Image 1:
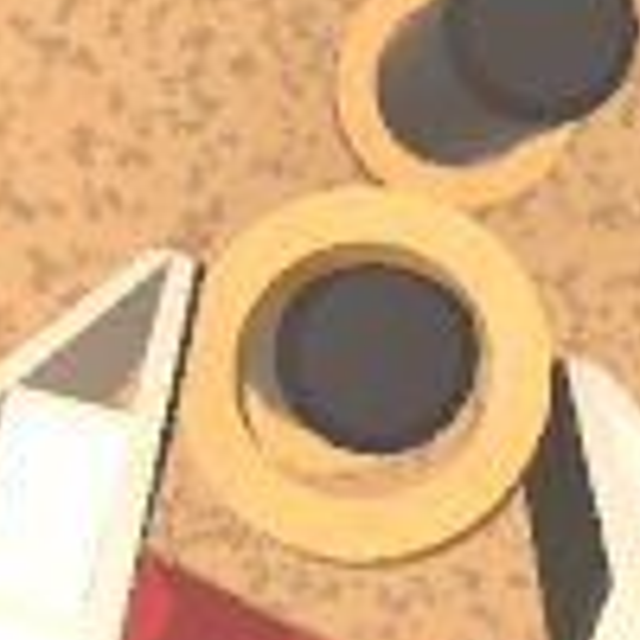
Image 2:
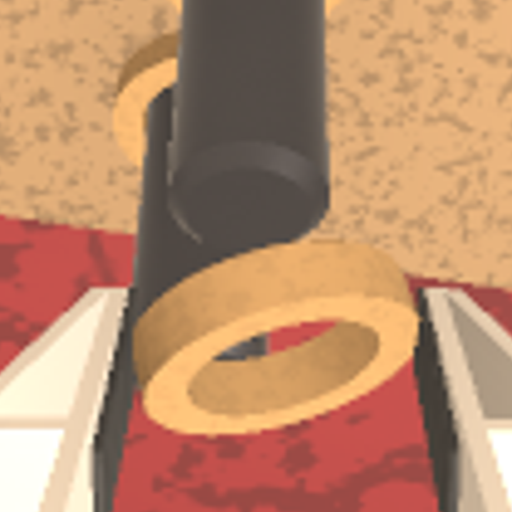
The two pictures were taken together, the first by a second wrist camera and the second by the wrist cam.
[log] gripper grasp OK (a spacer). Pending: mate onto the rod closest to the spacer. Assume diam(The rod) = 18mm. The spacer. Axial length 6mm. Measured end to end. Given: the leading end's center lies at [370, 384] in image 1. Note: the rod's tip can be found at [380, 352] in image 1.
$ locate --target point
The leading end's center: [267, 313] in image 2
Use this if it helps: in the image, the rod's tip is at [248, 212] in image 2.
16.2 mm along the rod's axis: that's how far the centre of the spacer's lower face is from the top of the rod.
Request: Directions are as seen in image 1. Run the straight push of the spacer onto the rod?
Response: Not yet. Swing the spacer's rear end 12° right and 14° down in the image, pivoting on its leading end. Shift the spacer 2.9 mm right and 2.1 mm up in the image. Then slide it straight on.
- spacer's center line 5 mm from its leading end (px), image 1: [364, 370]
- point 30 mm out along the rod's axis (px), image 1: [435, 362]
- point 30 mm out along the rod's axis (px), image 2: [243, 447]
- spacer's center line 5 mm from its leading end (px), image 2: [281, 357]
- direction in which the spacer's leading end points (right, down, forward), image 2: [-0.26, -0.80, 0.54]
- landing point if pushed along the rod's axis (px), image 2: [269, 195]
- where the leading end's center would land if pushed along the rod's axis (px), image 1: [347, 377]

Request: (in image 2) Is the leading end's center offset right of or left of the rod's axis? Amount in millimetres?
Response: right, 2.2 mm

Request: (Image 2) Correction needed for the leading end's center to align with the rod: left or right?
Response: left
